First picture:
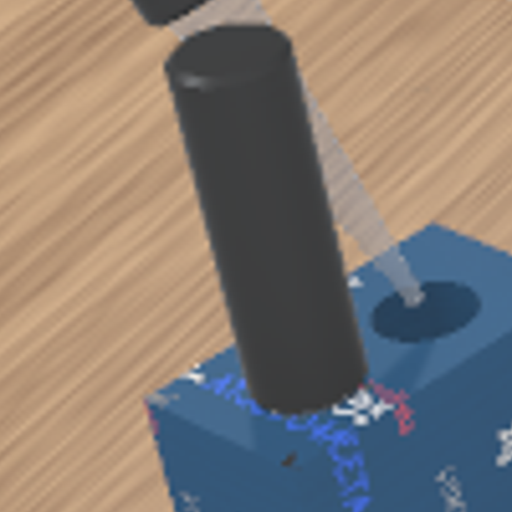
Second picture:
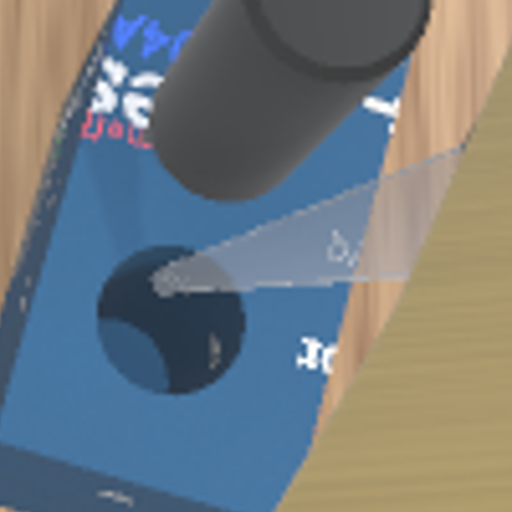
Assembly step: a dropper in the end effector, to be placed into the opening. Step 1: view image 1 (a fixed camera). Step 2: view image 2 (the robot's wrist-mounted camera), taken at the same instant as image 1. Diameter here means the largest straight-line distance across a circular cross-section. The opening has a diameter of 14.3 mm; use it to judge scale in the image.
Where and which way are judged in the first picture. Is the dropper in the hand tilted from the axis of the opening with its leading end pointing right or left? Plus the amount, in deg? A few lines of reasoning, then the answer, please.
Leading end at (417, 300)
30 mm back along its center line: (280, 106)
If it were straight, that would be at (371, 95)
The difference has a component of 91.6 px left
At about 8.19 px/mm, that's 91.6 / 8.19 = 11.2 mm
Its tail end leans asin(11.2 / 30) = 22° that way, so its leading end points right
So: Right, 22°
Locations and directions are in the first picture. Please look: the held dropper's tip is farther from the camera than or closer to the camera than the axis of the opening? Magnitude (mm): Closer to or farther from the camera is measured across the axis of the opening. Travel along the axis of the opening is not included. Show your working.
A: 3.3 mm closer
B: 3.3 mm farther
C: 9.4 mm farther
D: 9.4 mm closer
The first picture: leading end at (417, 300), opening at (425, 311)
The second picture: leading end at (161, 281), opening at (171, 319)
Let g be the gap along the axis, d the offset away from the first picture's camera, and s the offset to the right in the first picture
s ≈ -0.7 mm
In the first picture it looks 1.6 mm out along the axis: 0.86 g + 0.52 d = 1.6
In the second picture it looks -3.2 mm across the axis (down is positive): 1.0 d - 0.09 s = -3.2
Solving: g = 3.8 mm, d = -3.3 mm
So: A
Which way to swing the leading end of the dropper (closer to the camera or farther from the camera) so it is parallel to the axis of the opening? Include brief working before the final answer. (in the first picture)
If it were straight, the dropper would be seen about 59° from end-on
It's seen about 78° from end-on
Its tail end leans 78 - 59 = 19° farther from the camera, so its leading end points closer to the camera
So: Farther
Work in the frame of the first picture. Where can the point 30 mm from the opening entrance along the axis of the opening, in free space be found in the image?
(380, 108)
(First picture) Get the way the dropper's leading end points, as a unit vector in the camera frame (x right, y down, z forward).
[0.51, 0.79, 0.33]
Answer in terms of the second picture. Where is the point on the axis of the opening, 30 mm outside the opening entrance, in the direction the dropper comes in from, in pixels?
(229, 264)
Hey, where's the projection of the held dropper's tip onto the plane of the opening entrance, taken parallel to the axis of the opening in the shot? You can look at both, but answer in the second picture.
(155, 288)
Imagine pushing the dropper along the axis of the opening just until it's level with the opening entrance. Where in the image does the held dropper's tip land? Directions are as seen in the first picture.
(423, 325)
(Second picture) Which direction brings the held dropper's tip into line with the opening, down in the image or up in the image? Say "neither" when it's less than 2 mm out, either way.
Down
